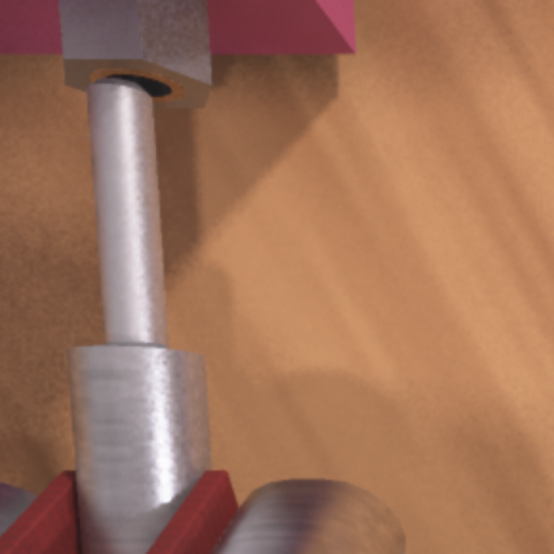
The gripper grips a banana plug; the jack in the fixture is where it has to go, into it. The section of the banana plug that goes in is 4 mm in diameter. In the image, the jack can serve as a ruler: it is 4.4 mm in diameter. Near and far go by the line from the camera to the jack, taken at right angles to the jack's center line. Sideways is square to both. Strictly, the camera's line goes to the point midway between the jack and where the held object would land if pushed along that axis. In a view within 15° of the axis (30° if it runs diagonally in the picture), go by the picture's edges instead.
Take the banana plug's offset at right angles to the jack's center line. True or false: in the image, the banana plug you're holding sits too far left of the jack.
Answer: True
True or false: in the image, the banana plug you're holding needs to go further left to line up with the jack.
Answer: False
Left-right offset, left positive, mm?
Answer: 1 mm
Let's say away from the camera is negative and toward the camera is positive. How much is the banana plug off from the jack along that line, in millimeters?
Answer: +3 mm
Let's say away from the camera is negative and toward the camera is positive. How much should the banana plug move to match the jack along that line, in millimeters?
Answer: -3 mm
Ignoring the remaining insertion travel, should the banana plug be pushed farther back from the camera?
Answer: Yes.
